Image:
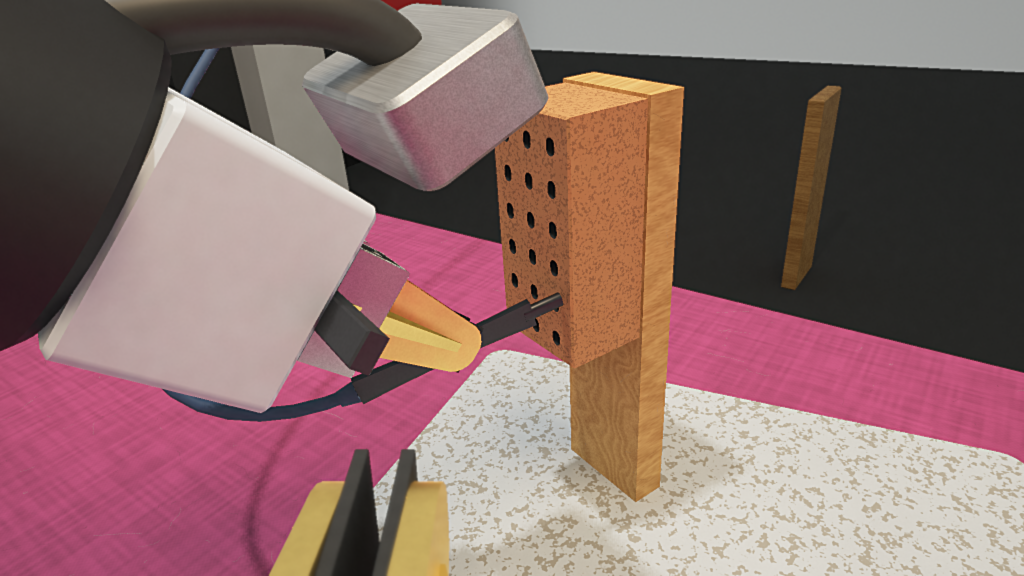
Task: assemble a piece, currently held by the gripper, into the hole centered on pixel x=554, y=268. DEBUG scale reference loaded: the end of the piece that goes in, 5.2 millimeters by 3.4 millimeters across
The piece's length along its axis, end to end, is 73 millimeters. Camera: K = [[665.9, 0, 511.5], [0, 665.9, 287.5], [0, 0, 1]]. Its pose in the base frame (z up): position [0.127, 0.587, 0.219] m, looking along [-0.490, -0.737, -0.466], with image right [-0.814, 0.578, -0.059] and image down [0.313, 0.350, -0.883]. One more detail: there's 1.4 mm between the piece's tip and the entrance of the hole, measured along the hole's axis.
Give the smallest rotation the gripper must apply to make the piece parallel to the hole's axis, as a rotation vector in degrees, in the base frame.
[0, -13, 15]
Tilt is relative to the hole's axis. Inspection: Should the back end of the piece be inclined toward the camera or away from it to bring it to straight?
The back end should be inclined 20° toward the camera.
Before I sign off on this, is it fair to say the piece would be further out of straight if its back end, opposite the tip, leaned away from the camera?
Yes
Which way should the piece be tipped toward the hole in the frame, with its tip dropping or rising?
dropping
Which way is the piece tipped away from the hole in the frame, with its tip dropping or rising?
rising
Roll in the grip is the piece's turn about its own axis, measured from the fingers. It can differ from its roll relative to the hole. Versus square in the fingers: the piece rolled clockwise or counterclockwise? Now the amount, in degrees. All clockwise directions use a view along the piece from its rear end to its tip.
Hard to tell from this view: somewhere between 3 degrees clockwise and 25 degrees counterclockwise. I'd look again from closer, or from another side.
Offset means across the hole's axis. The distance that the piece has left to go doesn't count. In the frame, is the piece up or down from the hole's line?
It's down from the line in the frame.
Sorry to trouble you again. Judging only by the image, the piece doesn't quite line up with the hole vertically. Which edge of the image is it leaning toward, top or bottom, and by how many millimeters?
Bottom, 10 mm
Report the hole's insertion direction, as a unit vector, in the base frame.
[-1.00, 0.00, 0.00]
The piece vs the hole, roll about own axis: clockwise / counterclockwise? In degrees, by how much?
Unclear from this view: somewhere between 23 degrees clockwise and 5 degrees counterclockwise. A closer look or another angle would help.
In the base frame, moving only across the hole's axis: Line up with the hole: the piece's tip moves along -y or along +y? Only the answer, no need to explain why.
-y
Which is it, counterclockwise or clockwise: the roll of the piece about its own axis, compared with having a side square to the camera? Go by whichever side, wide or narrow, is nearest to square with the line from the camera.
clockwise
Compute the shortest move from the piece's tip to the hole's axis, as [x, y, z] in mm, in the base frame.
[0.0, -4.9, 9.1]
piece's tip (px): (560, 298)
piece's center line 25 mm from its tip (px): (493, 329)
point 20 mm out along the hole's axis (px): (505, 286)
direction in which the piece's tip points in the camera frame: [0.90, -0.40, 0.16]
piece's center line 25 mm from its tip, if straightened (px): (499, 324)
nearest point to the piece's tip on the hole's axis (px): (550, 269)
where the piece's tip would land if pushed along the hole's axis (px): (563, 297)
